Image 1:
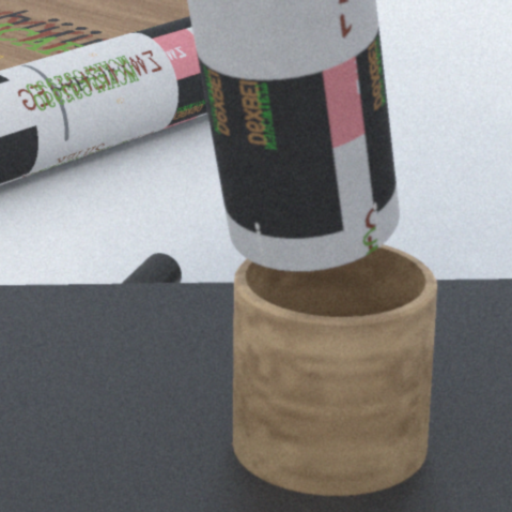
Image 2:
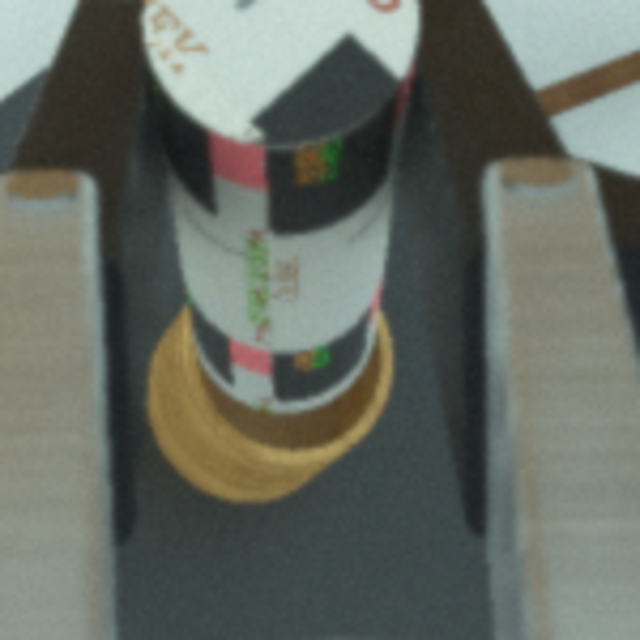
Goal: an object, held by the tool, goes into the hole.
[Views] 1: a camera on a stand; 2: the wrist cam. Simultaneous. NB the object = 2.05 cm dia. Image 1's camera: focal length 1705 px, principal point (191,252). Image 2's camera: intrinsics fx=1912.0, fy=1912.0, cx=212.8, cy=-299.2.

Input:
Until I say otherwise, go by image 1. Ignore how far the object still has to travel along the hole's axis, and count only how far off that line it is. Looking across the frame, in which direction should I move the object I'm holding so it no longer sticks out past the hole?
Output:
To the right.

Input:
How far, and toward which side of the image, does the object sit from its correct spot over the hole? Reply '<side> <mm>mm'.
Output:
left 2.8mm

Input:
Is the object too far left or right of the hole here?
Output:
left

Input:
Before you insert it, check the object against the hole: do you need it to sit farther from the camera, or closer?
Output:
Farther

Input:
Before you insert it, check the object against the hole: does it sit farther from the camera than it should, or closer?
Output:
Closer

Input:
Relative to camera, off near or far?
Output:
Near

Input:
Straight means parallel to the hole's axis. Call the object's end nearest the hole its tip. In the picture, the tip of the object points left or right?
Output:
right

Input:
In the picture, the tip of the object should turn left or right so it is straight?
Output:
left

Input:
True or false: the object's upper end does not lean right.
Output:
true

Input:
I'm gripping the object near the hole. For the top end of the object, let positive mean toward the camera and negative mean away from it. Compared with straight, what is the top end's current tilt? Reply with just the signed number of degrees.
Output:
11

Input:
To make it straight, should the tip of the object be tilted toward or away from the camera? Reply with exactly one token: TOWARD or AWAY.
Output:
TOWARD
